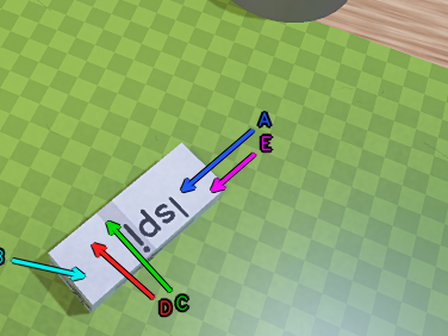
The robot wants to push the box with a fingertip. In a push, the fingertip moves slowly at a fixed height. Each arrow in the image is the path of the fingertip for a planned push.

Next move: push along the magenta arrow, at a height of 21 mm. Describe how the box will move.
It slides along with almost no turn.
